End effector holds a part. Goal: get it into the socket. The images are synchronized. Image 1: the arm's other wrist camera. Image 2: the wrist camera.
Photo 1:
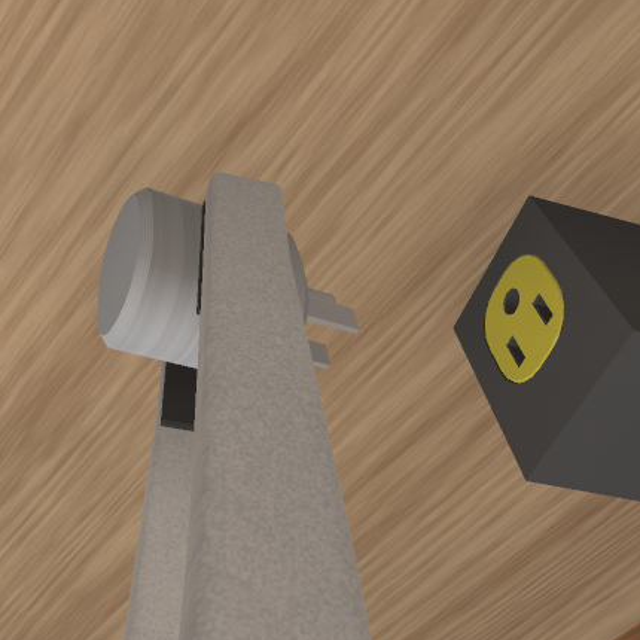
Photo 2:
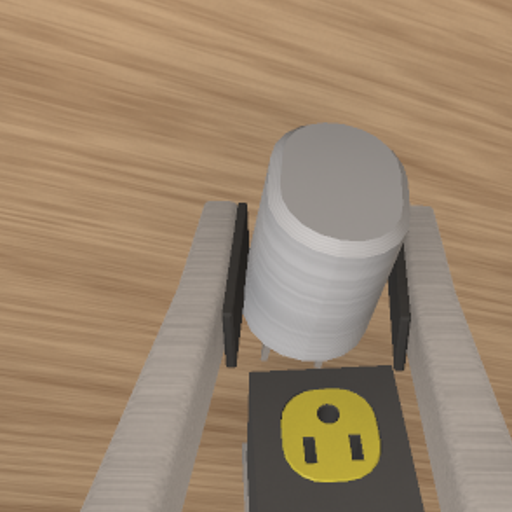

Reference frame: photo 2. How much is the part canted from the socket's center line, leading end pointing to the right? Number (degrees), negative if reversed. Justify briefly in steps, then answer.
Leading end at (292, 336)
50 mm back along its center line: (338, 190)
If it were straight, that would be at (305, 174)
The difference has a component of 34.7 px to the right
At about 5.0 px/mm, that's 34.7 / 5.0 = 6.9 mm
Its rear end leans asin(6.9 / 50) = 8° that way, so its leading end points to the left
=> -8

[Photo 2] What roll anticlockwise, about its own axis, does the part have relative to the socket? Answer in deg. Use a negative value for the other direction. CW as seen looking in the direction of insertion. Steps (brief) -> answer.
Across its leading end, its midline runs from (263, 331) to (320, 340)
Matched to the socket, that would run from (263, 335) to (320, 336)
So it's rolled about 7° clockwise
=> -7

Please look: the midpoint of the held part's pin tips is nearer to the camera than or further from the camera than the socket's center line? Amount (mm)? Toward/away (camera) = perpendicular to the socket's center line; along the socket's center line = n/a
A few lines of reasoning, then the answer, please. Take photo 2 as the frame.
Photo 2: leading end at (292, 336), socket at (330, 432)
Photo 1: leading end at (336, 323), socket at (520, 316)
Let g be the gap along the axis, d the offset away from photo 2's camera, and s the offset to the right in photo 2
s ≈ -12.7 mm
In photo 2 it looks 20.5 mm out along the axis: 0.55 g + 0.83 d + 0.04 s = 20.5
In photo 1 it looks 38.5 mm out along the axis: 0.84 g + 0.4 d - 0.37 s = 38.5
Solving: g = 41.2 mm, d = -2.0 mm
=> 2.0 mm nearer

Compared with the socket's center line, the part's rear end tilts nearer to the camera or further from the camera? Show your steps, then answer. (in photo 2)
Leading end at (292, 336)
50 mm back along its center line: (338, 190)
If it were straight, that would be at (305, 174)
The difference has a component of 10.0 px nearer to the camera
At about 3.19 px/mm, that's 10.0 / 3.19 = 3.1 mm
Its rear end leans asin(3.1 / 50) = 4° that way, so its leading end points further from the camera
=> nearer

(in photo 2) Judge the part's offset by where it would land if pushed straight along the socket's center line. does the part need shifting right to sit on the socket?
yes

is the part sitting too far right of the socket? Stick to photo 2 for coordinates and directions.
no
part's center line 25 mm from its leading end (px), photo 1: (240, 296)
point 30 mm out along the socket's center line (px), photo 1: (404, 290)
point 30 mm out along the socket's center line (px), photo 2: (340, 363)
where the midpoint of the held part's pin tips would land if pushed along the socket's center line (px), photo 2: (284, 434)
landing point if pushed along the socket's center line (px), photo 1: (494, 356)

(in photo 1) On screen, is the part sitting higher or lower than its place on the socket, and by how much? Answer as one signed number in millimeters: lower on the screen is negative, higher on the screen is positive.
-10.6 mm

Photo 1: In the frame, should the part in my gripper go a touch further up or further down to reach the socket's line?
up

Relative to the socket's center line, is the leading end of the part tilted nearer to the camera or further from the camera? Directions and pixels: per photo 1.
further

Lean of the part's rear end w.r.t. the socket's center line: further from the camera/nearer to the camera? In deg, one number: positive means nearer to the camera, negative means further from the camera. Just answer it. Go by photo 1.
+8
